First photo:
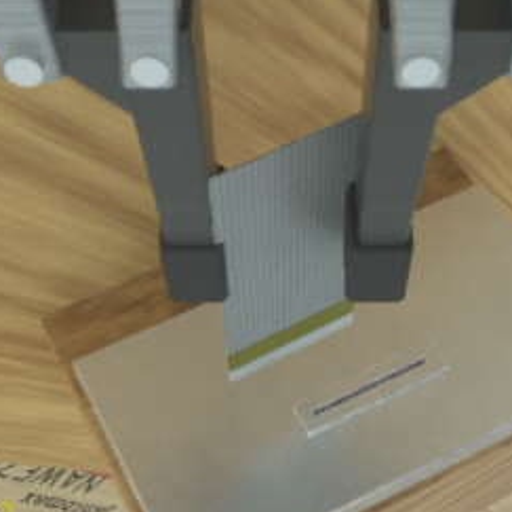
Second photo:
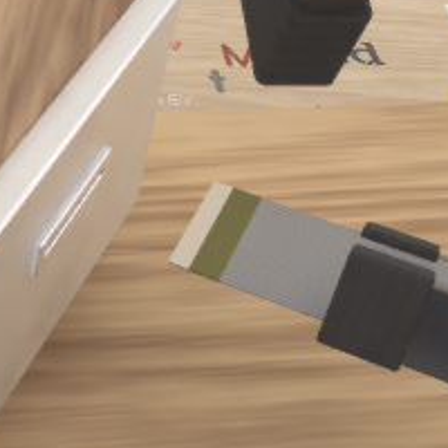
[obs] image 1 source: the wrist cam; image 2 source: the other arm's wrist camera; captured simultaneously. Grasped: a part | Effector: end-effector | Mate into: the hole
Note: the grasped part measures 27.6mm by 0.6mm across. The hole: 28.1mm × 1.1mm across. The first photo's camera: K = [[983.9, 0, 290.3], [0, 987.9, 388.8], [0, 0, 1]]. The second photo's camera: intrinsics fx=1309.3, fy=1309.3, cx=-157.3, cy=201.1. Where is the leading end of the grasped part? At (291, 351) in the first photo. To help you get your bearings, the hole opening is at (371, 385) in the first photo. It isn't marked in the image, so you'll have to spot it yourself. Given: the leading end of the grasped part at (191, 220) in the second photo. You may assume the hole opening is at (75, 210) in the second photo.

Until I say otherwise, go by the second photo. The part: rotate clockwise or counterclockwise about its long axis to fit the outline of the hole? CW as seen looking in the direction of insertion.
Clockwise
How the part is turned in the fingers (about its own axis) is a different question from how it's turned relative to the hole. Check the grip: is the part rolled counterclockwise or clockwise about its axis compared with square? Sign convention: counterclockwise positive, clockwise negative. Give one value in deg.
30
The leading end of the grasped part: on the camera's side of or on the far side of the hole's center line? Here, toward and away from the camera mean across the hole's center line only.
Far side
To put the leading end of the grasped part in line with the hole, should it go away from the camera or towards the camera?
Towards
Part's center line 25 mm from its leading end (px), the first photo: (291, 279)
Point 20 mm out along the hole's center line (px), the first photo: (378, 337)
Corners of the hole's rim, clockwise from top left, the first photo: (313, 410), (424, 357), (427, 361), (316, 414)
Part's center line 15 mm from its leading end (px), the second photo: (266, 247)
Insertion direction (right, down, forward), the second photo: [-0.86, -0.34, 0.37]
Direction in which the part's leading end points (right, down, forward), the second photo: [-0.86, -0.34, 0.37]
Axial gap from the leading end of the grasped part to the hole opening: 19 mm
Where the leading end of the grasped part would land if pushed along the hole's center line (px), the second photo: (102, 188)
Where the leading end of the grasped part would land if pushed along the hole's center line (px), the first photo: (291, 395)
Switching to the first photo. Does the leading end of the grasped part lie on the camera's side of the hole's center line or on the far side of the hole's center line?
Camera's side
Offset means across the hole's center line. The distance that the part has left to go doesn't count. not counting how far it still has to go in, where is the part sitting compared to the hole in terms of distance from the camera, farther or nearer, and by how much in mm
nearer, 4 mm
